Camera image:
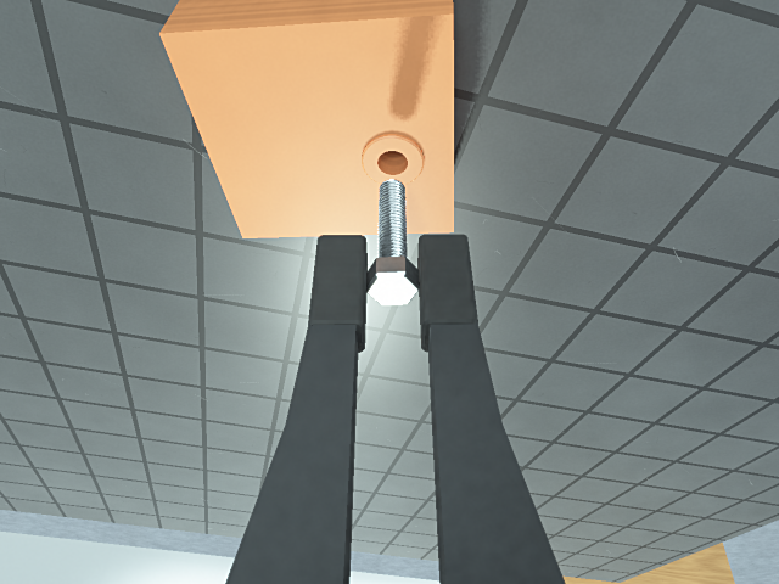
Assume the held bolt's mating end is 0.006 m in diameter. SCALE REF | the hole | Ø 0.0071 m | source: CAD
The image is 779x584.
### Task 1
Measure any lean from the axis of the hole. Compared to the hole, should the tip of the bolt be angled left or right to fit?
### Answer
Right.

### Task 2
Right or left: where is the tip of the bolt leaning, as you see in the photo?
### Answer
left
